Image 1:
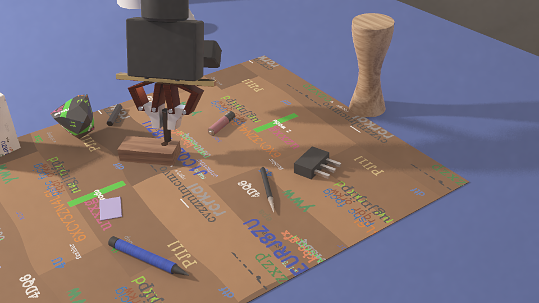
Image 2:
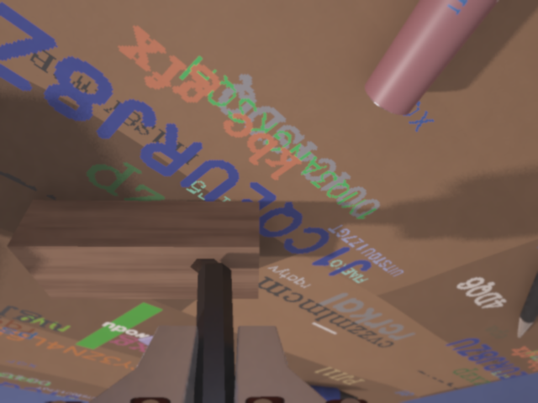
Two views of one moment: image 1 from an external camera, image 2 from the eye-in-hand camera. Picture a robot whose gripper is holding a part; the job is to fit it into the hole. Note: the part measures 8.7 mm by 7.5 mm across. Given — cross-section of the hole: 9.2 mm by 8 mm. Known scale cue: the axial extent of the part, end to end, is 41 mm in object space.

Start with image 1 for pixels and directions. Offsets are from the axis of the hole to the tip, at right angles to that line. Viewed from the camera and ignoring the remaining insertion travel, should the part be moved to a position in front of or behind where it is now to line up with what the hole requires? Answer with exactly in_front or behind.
in_front
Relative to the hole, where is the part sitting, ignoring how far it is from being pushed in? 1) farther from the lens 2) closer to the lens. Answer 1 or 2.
1
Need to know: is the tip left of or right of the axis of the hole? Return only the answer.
right
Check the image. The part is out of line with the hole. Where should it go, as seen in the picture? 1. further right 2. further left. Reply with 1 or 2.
2
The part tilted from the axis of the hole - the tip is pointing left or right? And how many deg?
left, 3°
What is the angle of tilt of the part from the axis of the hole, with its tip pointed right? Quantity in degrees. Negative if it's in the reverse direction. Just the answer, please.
-3
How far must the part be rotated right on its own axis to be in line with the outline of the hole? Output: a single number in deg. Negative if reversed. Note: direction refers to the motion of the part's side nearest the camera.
1
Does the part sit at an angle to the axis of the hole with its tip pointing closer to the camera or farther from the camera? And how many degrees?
farther, 4°
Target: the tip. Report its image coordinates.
(167, 140)
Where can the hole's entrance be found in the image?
(164, 143)
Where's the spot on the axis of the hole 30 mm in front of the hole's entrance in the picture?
(161, 120)
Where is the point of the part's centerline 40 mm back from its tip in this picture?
(165, 110)
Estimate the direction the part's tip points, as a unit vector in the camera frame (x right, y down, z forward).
[-0.04, 0.79, 0.61]
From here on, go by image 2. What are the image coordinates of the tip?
(214, 269)
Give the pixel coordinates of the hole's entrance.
(206, 266)
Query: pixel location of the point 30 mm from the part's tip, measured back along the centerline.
(214, 396)
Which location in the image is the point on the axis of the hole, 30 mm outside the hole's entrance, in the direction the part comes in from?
(193, 386)
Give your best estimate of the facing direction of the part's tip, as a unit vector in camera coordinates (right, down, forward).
[-0.10, -0.77, 0.64]
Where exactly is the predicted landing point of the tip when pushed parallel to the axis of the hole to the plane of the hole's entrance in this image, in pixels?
(215, 260)
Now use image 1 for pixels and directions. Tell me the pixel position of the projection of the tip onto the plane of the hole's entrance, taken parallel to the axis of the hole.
(168, 142)
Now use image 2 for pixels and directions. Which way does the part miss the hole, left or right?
right
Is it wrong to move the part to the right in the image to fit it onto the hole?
Yes
